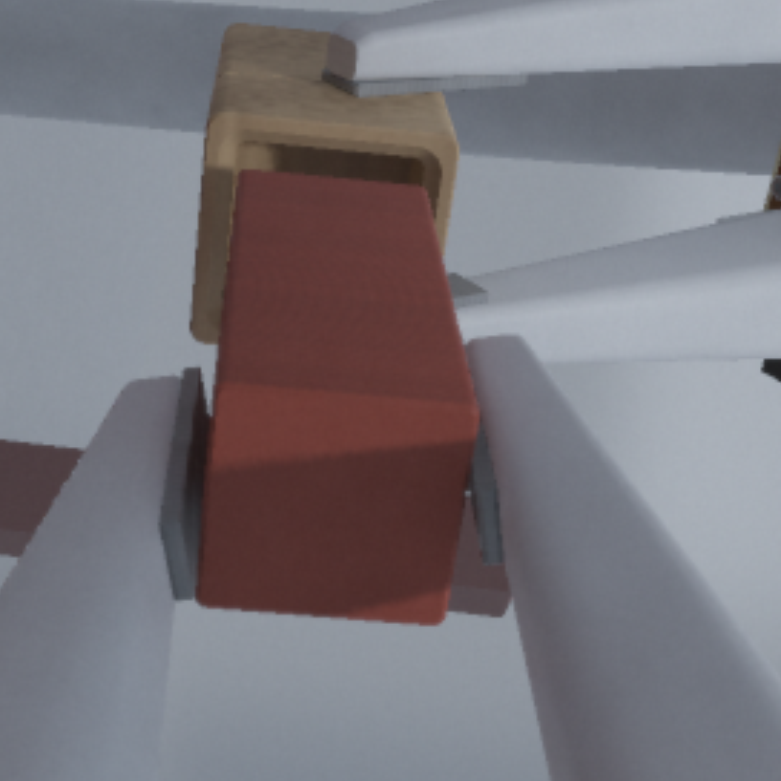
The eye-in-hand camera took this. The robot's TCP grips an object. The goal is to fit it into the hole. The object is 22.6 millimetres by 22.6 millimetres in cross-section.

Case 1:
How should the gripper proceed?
It's lined up and straight, so push it straight in.

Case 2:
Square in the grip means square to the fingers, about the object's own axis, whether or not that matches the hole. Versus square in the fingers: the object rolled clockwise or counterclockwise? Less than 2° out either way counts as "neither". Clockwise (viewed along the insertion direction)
Clockwise
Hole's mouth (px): (321, 243)
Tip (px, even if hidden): (323, 264)
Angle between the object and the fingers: 0°
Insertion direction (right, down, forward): [-0.02, -0.41, 0.91]
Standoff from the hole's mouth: 6.4 mm
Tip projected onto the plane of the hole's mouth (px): (322, 245)
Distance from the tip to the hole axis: 0.3 mm
